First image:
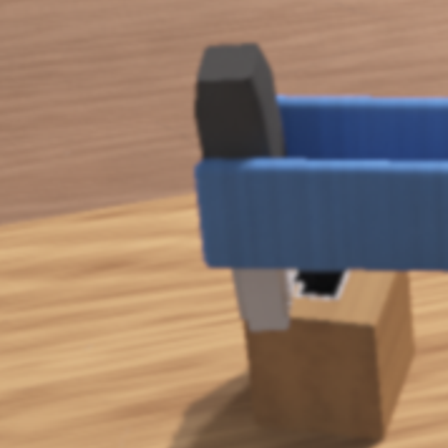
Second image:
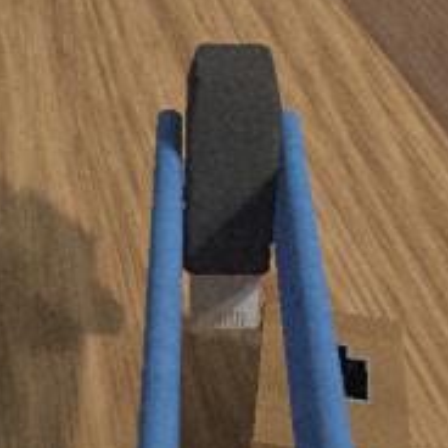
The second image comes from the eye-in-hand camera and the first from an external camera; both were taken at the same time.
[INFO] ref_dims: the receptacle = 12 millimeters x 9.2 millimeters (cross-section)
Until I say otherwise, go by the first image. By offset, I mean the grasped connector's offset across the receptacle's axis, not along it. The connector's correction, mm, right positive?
10.1 mm
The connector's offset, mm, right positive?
-10.1 mm
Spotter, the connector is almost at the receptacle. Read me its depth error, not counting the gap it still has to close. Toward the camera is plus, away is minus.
+17.3 mm
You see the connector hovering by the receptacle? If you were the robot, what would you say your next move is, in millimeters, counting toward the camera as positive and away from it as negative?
-17.3 mm
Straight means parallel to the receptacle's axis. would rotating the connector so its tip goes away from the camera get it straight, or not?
yes
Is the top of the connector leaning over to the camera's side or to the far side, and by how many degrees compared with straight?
To the far side, 2 degrees.
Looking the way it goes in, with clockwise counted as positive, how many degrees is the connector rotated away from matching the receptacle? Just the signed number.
-9
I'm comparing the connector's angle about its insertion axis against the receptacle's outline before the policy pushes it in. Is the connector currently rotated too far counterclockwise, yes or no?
Yes.
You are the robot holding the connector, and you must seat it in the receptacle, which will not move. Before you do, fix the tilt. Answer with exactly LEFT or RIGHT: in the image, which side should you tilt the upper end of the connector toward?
RIGHT
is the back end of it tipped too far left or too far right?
left
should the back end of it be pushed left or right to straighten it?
right
